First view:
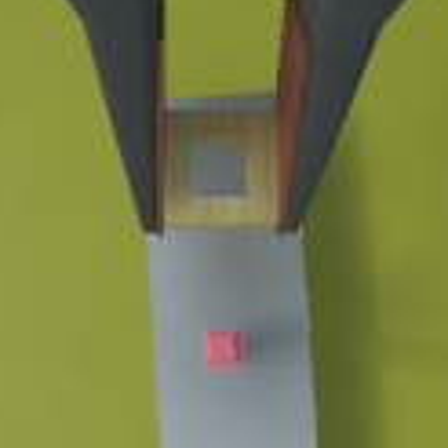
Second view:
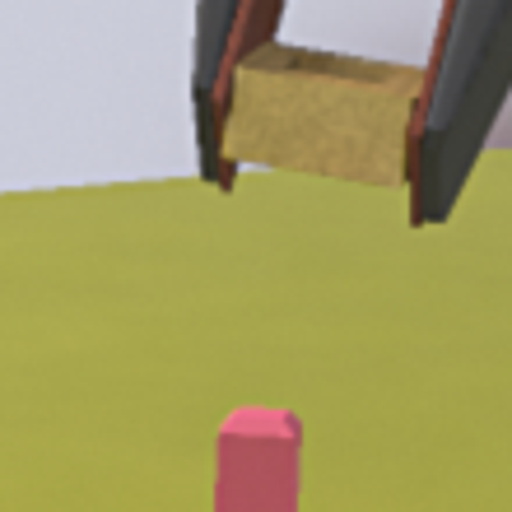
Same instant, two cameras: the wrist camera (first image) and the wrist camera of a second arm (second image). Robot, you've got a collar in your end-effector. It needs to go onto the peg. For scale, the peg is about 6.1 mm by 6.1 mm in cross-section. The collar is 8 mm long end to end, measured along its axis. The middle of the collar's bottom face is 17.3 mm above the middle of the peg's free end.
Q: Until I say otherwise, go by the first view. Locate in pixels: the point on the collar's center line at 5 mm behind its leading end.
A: [220, 168]

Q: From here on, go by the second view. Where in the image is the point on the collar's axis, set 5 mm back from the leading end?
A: [335, 102]

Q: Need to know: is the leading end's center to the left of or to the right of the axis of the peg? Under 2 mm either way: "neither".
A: right

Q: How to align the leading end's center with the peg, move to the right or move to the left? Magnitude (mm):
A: left, 4.4 mm

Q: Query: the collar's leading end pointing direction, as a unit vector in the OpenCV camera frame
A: [-0.15, 0.99, 0.01]

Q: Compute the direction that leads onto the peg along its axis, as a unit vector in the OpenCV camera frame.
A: [-0.05, 1.00, -0.05]

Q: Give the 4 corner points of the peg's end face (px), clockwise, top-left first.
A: [240, 406], [288, 409], [282, 419], [234, 416]

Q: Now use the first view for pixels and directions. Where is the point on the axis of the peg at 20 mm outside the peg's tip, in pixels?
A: [217, 348]

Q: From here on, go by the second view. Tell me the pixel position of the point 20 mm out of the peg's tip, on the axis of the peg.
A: [274, 163]

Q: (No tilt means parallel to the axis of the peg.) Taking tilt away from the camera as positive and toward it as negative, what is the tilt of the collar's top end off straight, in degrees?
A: -4°

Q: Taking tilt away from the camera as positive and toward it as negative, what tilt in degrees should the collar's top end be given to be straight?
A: +4°

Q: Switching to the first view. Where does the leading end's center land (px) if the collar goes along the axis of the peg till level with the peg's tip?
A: [221, 191]

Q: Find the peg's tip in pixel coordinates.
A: [222, 347]

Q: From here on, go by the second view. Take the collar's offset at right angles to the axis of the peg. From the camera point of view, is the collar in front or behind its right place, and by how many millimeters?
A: Behind, 26.0 mm

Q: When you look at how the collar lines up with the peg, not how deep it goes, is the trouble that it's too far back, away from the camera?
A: Yes

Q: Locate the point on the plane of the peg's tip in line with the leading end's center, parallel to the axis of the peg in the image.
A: [316, 353]

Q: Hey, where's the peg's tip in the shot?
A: [261, 413]

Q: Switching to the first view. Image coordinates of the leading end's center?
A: [217, 173]

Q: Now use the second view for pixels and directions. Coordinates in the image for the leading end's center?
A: [326, 158]
